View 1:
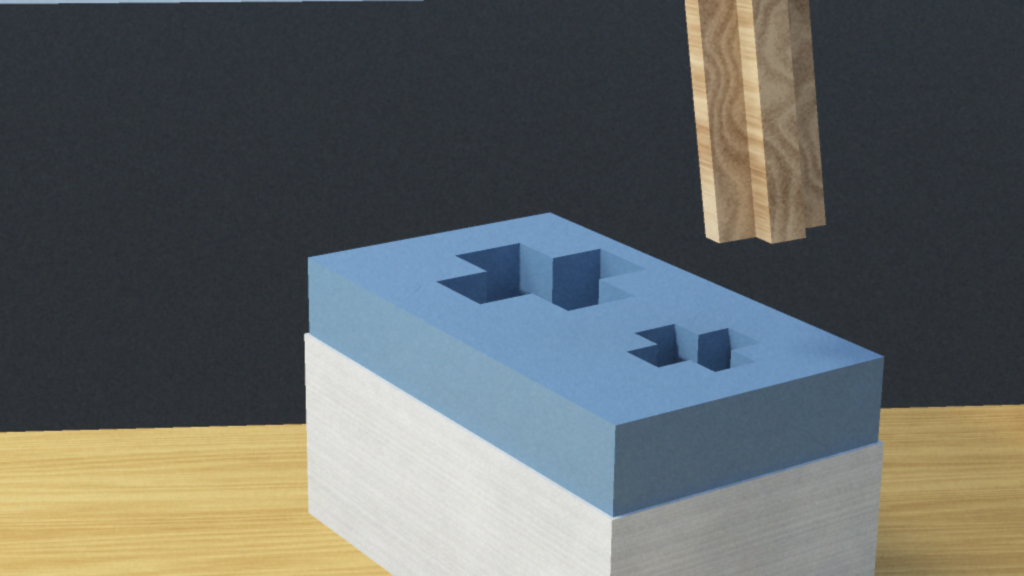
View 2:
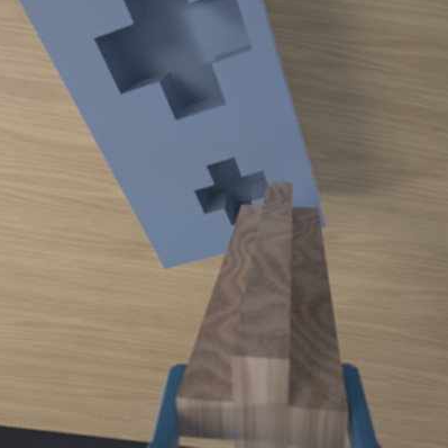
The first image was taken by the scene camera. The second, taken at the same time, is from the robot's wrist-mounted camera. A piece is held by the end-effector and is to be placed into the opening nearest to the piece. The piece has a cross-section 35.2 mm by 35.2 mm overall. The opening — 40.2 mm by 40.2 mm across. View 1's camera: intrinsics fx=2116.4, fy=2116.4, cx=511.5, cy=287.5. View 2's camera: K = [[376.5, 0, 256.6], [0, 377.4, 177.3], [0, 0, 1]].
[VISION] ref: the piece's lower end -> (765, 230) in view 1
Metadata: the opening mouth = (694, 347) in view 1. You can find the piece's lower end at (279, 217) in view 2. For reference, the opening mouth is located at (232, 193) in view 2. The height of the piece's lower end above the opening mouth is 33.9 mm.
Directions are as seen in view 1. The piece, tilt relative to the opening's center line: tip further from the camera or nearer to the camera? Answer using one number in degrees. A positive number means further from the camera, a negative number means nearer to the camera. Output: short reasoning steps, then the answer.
If it were straight, the piece would be seen about 73° from end-on
It's seen about 78° from end-on
Its tail end leans 78 - 73 = 5° further from the camera, so its tip points nearer to the camera
Answer: -5
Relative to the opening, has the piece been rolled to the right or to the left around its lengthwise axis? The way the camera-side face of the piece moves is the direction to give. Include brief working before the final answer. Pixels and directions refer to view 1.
Across its tip, its midline runs from (712, 240) to (818, 221)
Matched to the opening, that would run from (721, 242) to (809, 219)
So it's rolled about 17° to the left
Answer: Left
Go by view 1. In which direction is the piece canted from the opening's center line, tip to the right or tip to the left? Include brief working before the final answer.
Tip at (765, 230)
50 mm back along its center line: (752, 70)
If it were straight, that would be at (774, 72)
The difference has a component of 21.5 px to the left
At about 3.34 px/mm, that's 21.5 / 3.34 = 6.4 mm
Its tail end leans asin(6.4 / 50) = 7° that way, so its tip points to the right
Answer: Right
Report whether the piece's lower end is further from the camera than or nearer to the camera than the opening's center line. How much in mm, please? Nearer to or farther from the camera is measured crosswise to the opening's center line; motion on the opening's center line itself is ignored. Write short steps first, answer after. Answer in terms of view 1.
View 1: tip at (765, 230), opening at (694, 347)
View 2: tip at (279, 217), opening at (232, 193)
Let g be the gap along the axis, d the offset away from view 1's camera, and s the offset to the right in view 1
s ≈ 20.2 mm
In view 1 it looks 36.7 mm out along the axis: 0.94 g + 0.35 d - 0.01 s = 36.7
In view 2 it looks 8.1 mm out along the axis: 0.48 g - 0.85 d + 0.21 s = 8.1
Solving: g = 33.8 mm, d = 14.6 mm
Answer: 14.6 mm further
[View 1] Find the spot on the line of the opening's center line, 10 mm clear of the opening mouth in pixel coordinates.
(695, 316)
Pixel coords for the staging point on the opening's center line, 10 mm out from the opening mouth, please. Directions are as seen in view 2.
(231, 202)
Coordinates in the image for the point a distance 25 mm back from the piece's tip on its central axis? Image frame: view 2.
(277, 243)
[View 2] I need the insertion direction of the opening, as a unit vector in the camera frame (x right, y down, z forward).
[0.01, -0.44, 0.90]
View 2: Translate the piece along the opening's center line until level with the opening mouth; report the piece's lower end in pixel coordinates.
(276, 183)
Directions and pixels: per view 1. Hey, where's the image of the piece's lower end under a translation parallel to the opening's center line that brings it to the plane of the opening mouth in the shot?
(760, 334)
